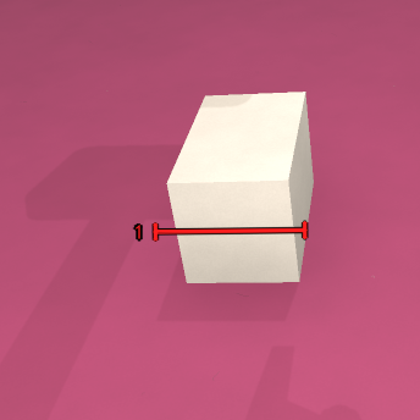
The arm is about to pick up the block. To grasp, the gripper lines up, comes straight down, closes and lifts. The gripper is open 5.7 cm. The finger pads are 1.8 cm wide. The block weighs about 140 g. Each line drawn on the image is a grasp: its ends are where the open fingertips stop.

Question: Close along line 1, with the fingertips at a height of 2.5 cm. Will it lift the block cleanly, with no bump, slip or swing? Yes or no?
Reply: Yes
